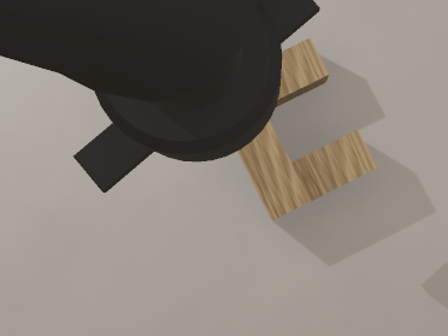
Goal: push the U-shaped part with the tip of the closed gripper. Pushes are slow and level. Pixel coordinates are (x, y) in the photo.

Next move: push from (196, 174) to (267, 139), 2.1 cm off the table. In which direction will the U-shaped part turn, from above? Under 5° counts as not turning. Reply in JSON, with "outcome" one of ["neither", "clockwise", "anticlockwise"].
{"outcome": "neither"}
